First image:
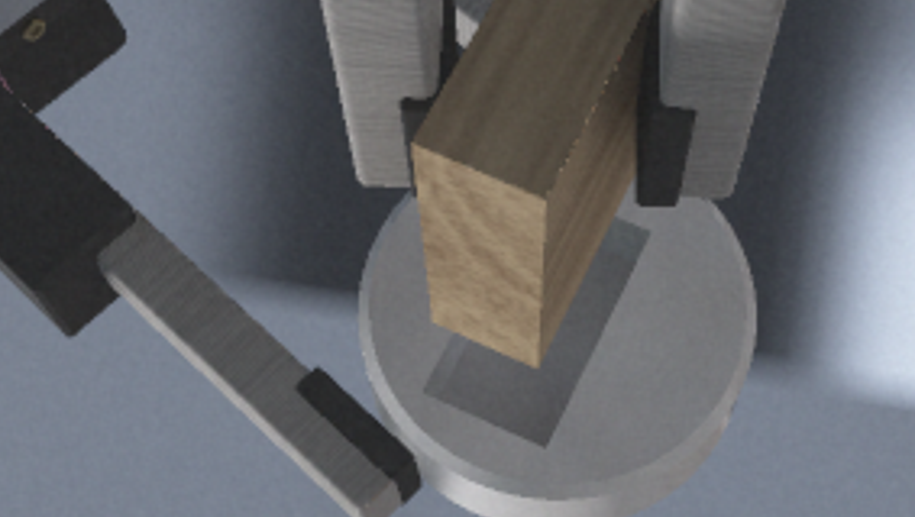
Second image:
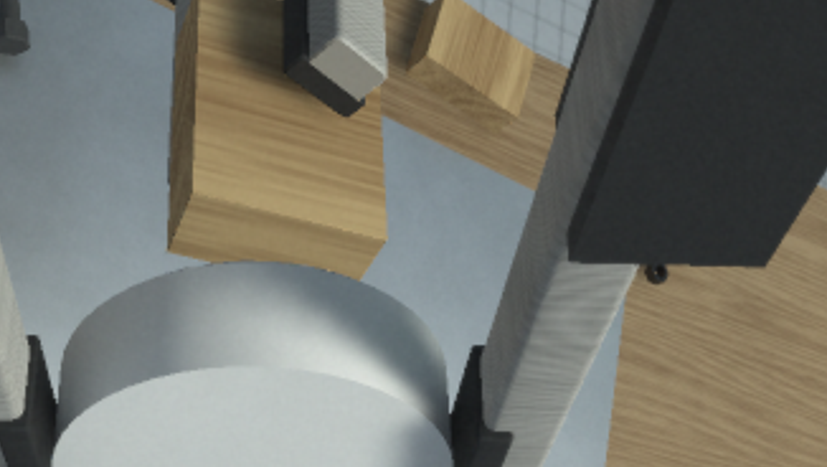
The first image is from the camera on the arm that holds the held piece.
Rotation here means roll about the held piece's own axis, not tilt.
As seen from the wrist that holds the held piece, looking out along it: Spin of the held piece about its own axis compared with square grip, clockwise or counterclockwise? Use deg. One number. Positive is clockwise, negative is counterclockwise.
23

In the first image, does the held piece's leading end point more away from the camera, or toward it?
Away

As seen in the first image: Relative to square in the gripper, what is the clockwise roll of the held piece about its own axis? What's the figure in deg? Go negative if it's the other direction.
23

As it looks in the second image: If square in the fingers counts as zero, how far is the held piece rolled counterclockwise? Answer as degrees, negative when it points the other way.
23

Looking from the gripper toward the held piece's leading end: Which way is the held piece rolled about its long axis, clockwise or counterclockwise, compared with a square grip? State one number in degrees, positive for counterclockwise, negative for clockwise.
-23
